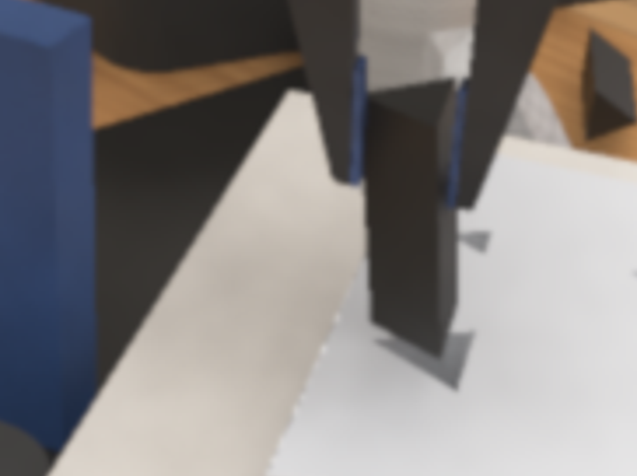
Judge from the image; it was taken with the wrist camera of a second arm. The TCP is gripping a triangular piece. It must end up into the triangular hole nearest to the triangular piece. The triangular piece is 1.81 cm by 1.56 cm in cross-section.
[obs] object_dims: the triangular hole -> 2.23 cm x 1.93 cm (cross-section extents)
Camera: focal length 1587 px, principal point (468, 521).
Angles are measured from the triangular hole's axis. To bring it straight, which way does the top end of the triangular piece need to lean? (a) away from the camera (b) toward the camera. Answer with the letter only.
a

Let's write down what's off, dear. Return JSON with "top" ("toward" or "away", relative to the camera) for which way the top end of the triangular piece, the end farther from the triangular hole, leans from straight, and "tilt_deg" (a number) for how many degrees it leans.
{"top": "toward", "tilt_deg": 4}

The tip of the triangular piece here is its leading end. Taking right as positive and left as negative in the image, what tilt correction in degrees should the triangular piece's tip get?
-8°

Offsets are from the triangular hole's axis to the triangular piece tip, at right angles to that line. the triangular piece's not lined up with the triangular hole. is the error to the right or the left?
to the left

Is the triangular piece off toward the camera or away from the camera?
toward the camera

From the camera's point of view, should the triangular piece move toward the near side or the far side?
Toward the far side.

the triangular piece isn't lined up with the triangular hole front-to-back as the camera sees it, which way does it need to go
back, away from the camera
